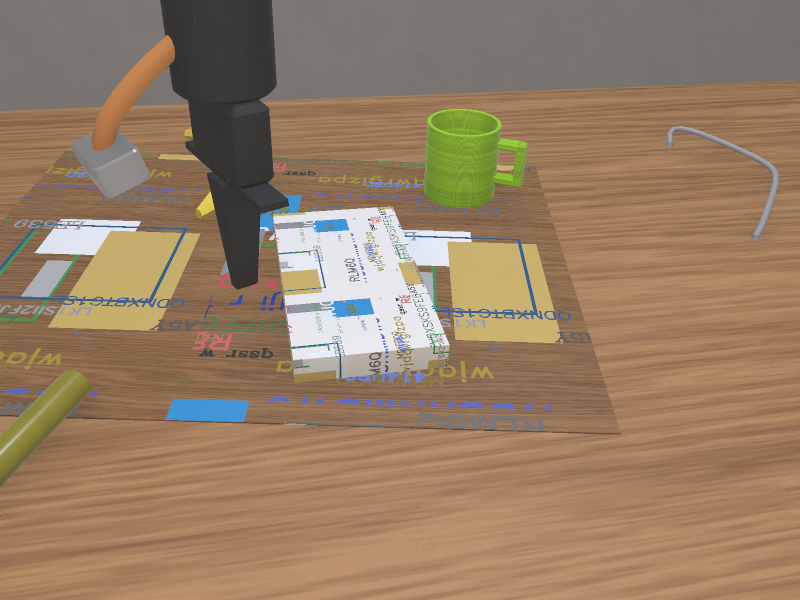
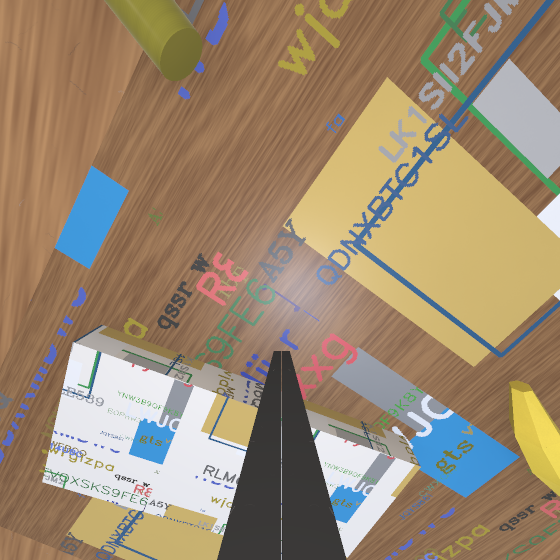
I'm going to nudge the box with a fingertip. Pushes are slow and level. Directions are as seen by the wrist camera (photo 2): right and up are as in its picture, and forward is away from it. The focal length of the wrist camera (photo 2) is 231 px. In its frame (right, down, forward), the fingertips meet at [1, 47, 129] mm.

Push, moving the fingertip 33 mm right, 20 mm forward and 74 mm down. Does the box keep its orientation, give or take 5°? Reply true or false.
false

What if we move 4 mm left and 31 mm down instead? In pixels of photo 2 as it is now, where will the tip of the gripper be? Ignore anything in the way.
[274, 418]

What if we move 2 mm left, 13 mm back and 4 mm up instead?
[277, 365]

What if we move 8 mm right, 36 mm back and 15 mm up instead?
[301, 357]

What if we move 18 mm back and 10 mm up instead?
[282, 356]

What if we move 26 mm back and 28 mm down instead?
[282, 446]
